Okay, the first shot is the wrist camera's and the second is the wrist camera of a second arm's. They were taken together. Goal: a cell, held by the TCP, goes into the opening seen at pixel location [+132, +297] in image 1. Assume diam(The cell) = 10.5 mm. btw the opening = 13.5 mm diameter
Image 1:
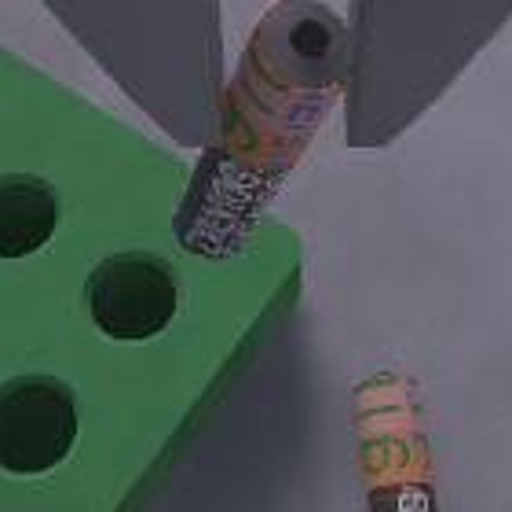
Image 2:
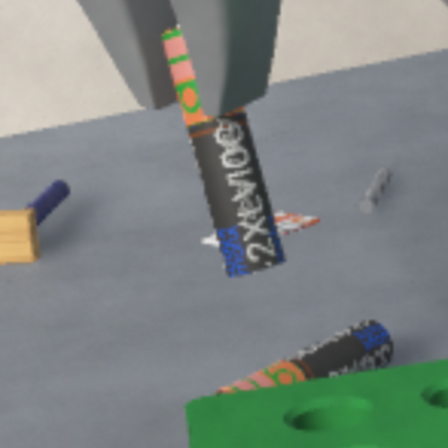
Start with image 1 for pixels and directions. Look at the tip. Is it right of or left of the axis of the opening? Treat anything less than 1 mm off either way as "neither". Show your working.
Tip at (210,223), opening at (132,297)
Gap along the axis ≈ 24.2 mm
Pushed straight in, it lands at (220,290)
Its miss has a component of 87.3 px right
Scale that way ≈ 6.48 px/mm
Offset = 87.3 / 6.48 = 13.5 mm
So: Right
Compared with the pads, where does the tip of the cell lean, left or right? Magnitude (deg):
Left, 16°
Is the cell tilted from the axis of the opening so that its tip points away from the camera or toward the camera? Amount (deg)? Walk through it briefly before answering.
Tip at (210,223)
30 mm back along its center line: (268,114)
If it were straight, that would be at (191,102)
The difference has a component of 24.9 px toward the camera
At about 8.14 px/mm, that's 24.9 / 8.14 = 3.1 mm
Its top leans asin(3.1 / 30) = 6° that way, so its tip points away from the camera
So: Away, 6°
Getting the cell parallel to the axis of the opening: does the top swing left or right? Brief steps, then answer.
Tip at (210,223)
30 mm back along its center line: (268,114)
If it were straight, that would be at (191,102)
The difference has a component of 71.6 px right
At about 9.34 px/mm, that's 71.6 / 9.34 = 7.7 mm
Its top leans asin(7.7 / 30) = 15° that way, so its tip points left
So: Left
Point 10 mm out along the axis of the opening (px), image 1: (122,272)
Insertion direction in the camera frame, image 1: [0.00, 0.42, 0.91]
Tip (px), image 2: (257,270)
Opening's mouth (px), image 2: (329,413)
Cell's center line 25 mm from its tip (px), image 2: (219,131)
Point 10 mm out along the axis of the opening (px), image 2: (323,358)
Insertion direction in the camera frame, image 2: [0.07, 0.97, 0.24]
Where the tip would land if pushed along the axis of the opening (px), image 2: (271,400)
